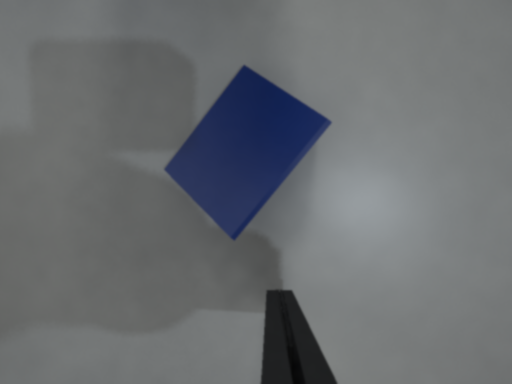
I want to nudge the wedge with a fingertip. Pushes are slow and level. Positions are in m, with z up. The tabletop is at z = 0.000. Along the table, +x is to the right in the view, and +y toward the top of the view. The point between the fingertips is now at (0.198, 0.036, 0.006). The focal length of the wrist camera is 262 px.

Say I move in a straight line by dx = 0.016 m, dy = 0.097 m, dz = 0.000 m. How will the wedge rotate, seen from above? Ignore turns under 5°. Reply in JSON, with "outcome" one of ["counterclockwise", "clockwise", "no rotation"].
{"outcome": "counterclockwise"}
